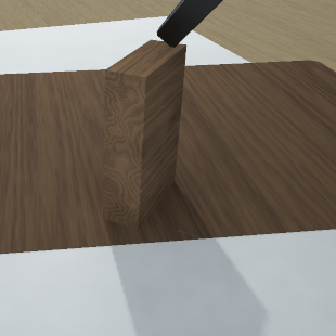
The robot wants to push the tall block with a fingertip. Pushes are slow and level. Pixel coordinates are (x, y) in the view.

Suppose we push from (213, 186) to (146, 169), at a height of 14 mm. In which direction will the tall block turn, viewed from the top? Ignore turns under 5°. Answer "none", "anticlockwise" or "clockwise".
anticlockwise
